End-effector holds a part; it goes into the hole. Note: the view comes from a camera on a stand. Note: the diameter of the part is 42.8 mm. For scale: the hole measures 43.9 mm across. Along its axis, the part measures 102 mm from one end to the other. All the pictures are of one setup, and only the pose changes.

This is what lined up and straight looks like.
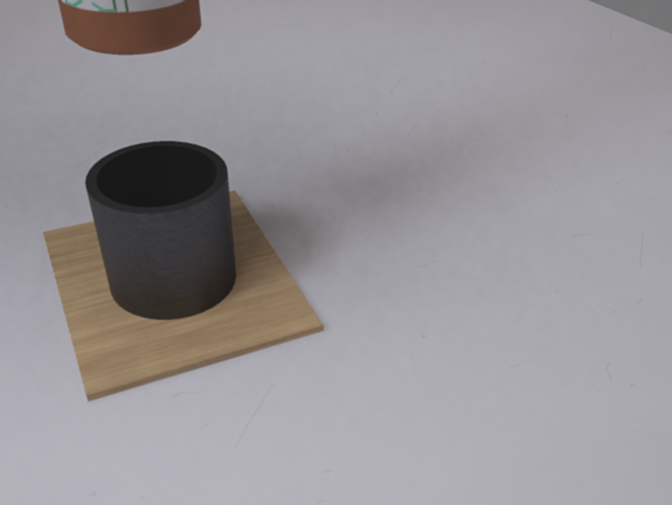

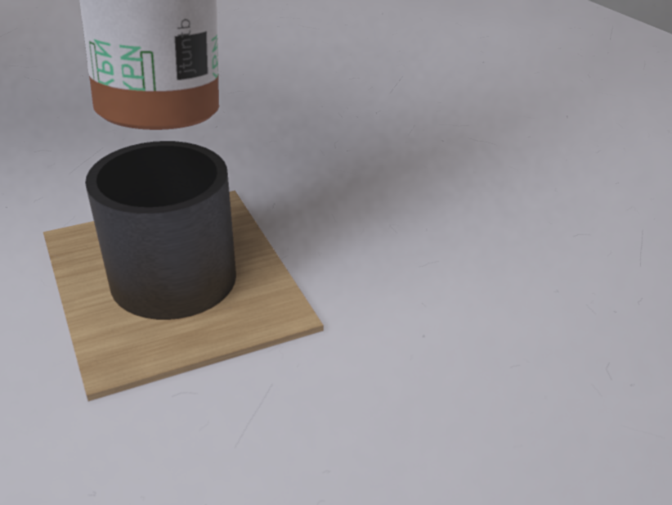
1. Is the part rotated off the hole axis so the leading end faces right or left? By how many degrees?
Left, 4.0°
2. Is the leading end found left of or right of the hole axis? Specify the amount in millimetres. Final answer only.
Right, 3.4 mm
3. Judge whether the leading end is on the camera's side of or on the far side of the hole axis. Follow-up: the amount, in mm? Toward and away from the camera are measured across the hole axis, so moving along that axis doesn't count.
Far side, 1.1 mm
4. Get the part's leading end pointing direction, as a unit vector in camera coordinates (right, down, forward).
[-0.06, 0.84, 0.54]
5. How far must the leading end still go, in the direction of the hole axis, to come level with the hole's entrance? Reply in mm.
24.6 mm

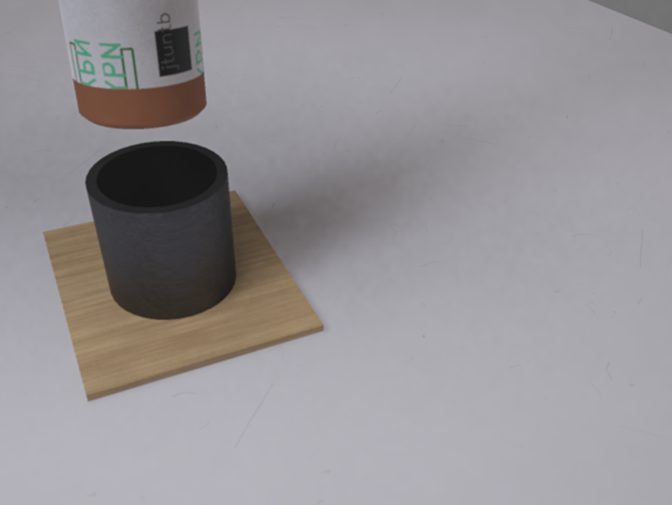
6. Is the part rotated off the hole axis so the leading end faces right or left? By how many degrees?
Left, 1.5°
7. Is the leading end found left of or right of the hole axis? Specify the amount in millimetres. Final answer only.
Left, 1.0 mm
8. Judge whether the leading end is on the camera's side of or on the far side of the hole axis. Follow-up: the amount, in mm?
Camera's side, 2.2 mm
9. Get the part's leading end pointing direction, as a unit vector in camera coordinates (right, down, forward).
[-0.01, 0.85, 0.52]
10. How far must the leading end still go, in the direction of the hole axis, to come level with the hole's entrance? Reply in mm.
26.5 mm

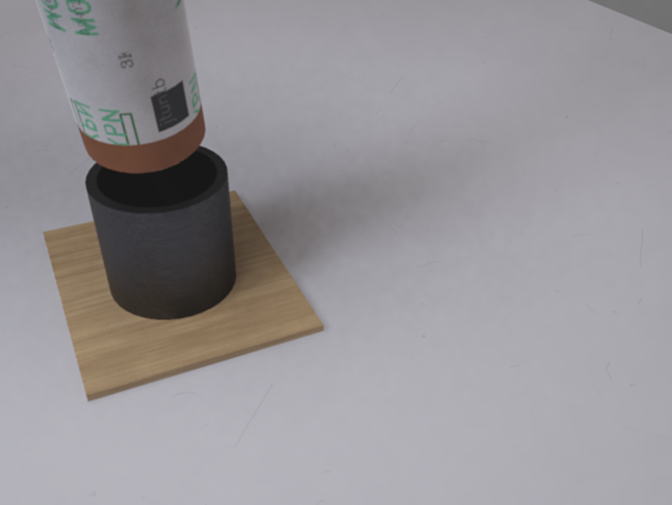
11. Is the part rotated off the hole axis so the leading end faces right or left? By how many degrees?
Right, 4.0°
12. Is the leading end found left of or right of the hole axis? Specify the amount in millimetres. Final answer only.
Left, 1.8 mm
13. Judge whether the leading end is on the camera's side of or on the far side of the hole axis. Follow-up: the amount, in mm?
Far side, 2.2 mm
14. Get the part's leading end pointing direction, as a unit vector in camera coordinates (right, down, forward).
[0.00, 0.65, 0.76]
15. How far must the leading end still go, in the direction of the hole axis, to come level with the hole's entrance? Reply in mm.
14.0 mm

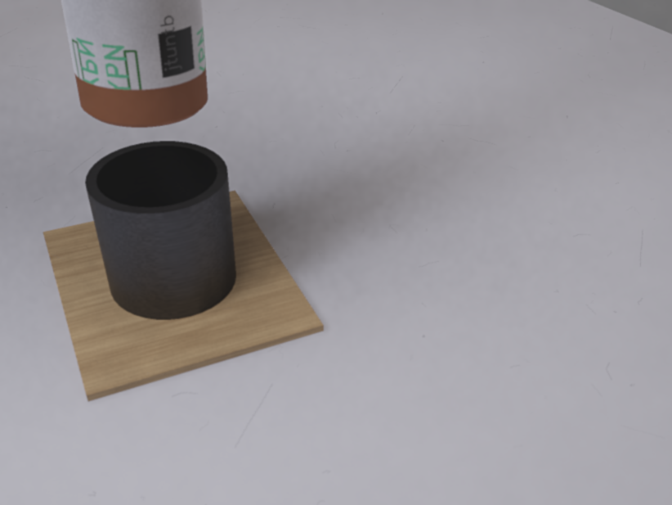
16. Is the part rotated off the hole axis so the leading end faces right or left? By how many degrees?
Left, 1.7°
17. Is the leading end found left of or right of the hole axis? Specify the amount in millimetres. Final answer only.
Left, 0.2 mm
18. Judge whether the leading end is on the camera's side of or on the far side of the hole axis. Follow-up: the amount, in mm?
Far side, 0.1 mm
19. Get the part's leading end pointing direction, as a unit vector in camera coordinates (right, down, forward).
[-0.04, 0.79, 0.61]
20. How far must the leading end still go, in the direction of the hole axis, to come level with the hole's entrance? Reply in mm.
27.9 mm

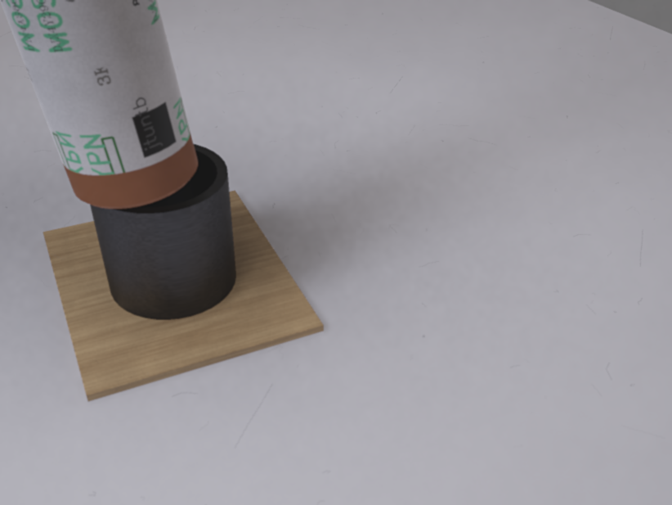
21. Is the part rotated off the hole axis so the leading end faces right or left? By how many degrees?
Right, 6.7°
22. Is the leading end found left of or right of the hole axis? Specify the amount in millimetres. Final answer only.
Left, 7.1 mm
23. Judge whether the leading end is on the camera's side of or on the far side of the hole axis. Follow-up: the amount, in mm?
Camera's side, 15.3 mm
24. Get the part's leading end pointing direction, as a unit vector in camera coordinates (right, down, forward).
[0.10, 0.78, 0.62]
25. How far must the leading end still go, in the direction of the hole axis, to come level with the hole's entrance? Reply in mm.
8.1 mm

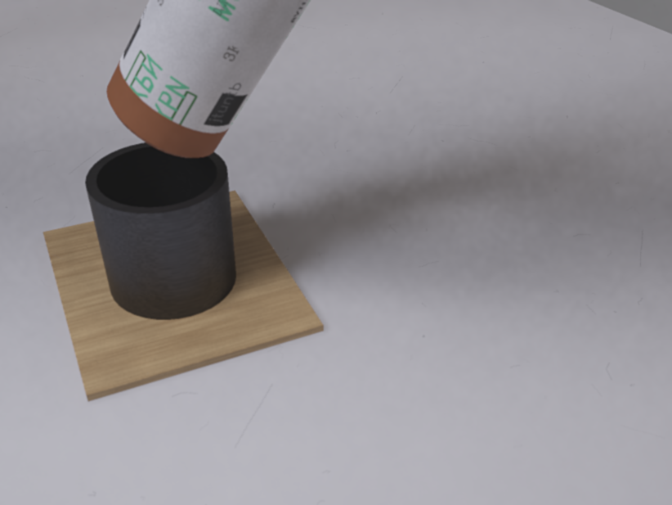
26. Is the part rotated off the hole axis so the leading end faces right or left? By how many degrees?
Left, 31.5°
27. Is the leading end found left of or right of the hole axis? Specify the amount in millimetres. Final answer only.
Right, 4.5 mm
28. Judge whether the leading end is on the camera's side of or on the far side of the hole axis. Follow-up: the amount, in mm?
Far side, 5.3 mm
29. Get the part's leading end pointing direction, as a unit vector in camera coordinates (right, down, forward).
[-0.56, 0.63, 0.53]
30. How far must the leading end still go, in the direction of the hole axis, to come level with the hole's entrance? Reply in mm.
18.9 mm

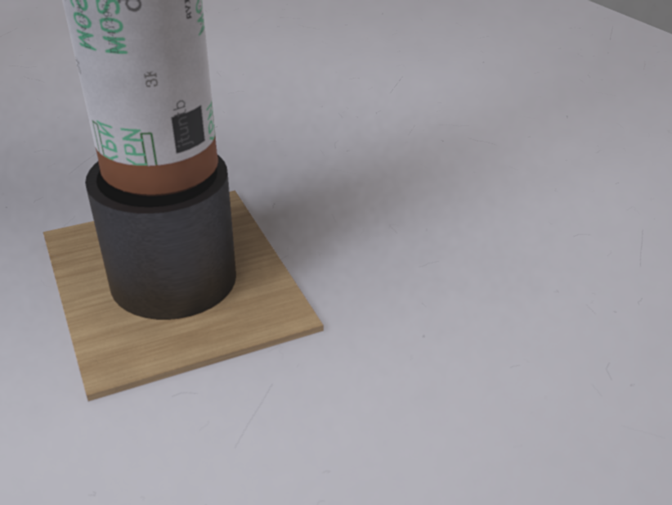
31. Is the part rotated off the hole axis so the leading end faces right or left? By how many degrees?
Right, 0.4°
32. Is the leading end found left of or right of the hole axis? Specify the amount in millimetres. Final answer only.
Right, 1.5 mm
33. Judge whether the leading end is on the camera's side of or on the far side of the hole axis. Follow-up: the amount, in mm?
Far side, 2.9 mm
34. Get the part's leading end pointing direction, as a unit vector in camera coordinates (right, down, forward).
[-0.02, 0.75, 0.66]
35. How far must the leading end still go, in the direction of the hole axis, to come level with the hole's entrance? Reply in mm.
1.2 mm
